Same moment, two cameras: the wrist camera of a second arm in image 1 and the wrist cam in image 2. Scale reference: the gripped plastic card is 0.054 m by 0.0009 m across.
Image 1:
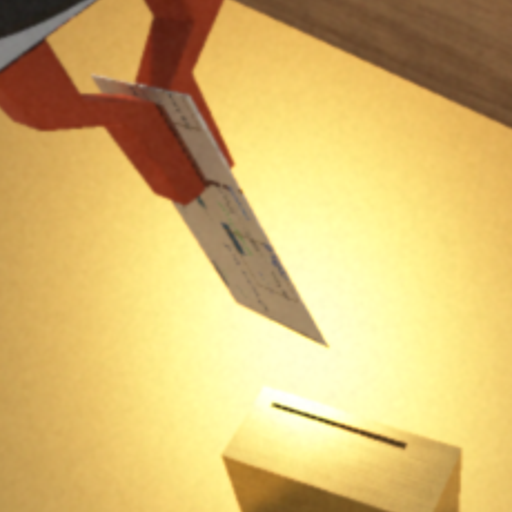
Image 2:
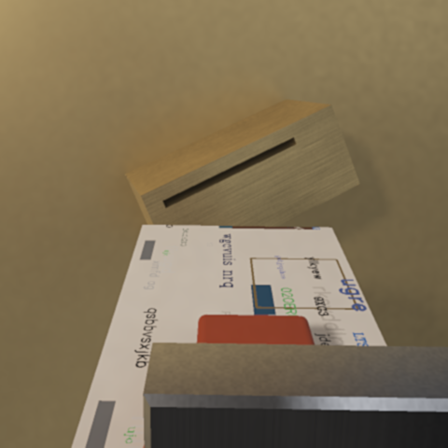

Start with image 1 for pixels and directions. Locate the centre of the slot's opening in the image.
(337, 424)
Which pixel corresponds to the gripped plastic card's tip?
(280, 324)
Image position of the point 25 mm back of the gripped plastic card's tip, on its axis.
(245, 266)
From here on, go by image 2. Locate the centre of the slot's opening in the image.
(231, 171)
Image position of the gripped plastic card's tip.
(237, 227)
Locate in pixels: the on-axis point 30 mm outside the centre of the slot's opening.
(260, 188)
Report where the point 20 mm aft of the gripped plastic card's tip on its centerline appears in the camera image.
(239, 262)
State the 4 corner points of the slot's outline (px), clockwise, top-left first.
(162, 200), (293, 137), (296, 144), (165, 208)
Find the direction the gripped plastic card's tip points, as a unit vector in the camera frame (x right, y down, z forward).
[0.01, -0.23, 0.97]
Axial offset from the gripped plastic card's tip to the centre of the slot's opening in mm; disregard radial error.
48 mm
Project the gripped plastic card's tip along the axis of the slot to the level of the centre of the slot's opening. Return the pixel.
(194, 191)
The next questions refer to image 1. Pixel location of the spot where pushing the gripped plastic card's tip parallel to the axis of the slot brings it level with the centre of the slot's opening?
(298, 414)
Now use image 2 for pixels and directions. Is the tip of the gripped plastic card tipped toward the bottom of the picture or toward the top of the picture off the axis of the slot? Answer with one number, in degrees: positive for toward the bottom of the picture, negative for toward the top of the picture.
-8.8
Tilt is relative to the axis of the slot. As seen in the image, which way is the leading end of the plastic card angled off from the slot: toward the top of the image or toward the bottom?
top
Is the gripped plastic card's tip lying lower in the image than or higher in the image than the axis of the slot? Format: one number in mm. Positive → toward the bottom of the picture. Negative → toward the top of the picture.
7
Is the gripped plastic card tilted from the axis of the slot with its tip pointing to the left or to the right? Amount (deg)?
Right, 16.8°
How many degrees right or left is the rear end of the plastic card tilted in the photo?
16.8° left.
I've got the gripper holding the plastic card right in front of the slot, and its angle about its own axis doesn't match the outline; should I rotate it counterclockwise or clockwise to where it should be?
Rotate it 21.9° counterclockwise.
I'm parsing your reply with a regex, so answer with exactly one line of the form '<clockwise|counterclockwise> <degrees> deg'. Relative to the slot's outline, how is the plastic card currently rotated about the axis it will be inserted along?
clockwise 21.9 deg
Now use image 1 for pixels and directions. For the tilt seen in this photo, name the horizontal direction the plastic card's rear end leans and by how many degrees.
Left, 16.8°
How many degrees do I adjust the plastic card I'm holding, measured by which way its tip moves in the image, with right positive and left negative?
-16.8°
